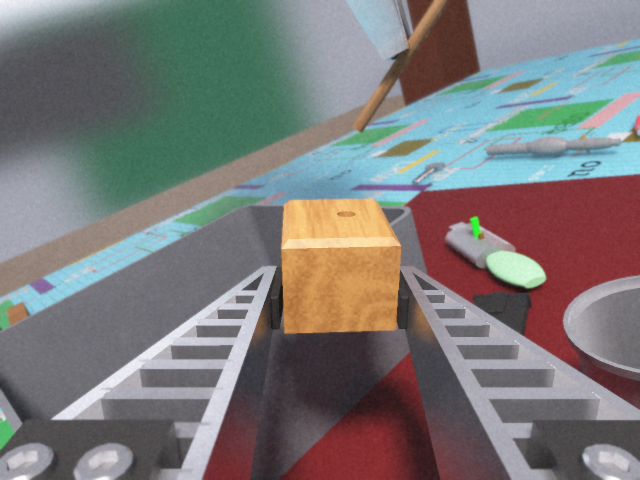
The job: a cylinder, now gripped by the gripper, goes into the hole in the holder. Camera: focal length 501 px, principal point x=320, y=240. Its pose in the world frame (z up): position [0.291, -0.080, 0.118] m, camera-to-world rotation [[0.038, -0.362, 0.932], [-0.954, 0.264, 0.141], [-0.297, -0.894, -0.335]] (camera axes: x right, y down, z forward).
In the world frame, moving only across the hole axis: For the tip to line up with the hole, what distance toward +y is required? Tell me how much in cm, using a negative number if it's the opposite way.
0.46
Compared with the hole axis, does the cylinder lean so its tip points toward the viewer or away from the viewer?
Away
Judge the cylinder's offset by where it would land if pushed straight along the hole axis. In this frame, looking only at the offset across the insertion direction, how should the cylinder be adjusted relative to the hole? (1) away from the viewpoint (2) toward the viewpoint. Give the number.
2
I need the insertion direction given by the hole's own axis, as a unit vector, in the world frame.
[0.00, 0.29, -0.96]
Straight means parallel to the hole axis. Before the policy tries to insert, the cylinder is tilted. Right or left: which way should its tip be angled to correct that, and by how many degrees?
Right, 31 degrees
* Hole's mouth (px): x=346, y=214
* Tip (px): x=357, y=128
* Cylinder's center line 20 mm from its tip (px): x=388, y=82
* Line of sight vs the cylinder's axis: 72 degrees
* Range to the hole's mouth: 12.9 cm
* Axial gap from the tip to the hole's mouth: 1.16 cm
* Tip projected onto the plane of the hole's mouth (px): x=357, y=159
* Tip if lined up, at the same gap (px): x=347, y=169
